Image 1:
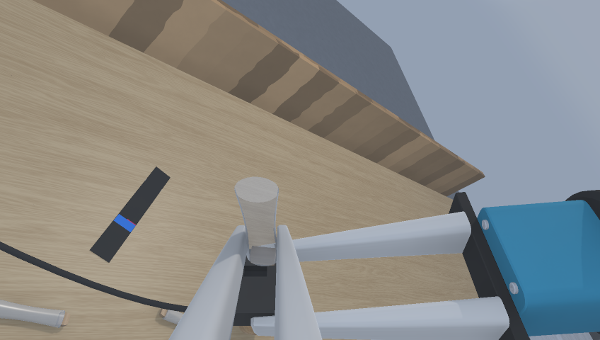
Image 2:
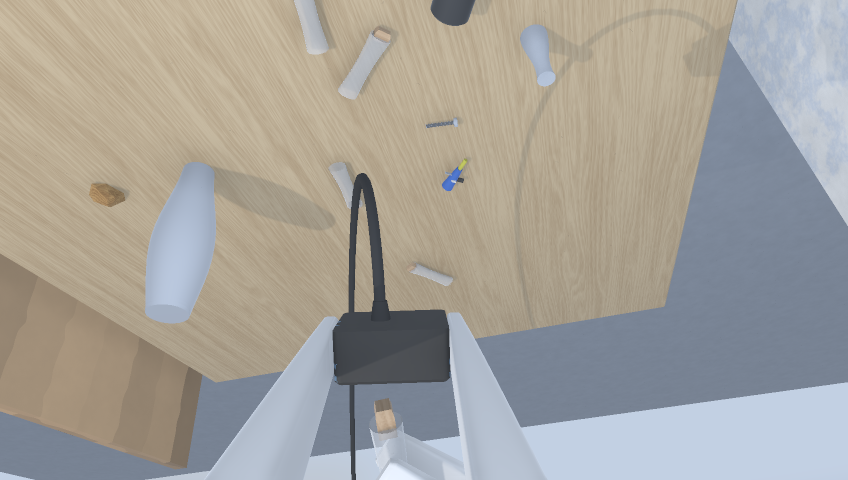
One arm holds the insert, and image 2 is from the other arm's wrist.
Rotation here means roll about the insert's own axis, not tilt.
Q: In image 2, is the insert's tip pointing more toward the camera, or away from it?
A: Toward
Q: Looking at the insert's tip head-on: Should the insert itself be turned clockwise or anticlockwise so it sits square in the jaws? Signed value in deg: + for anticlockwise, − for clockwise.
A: -7.2
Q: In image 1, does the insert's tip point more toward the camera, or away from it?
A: Away
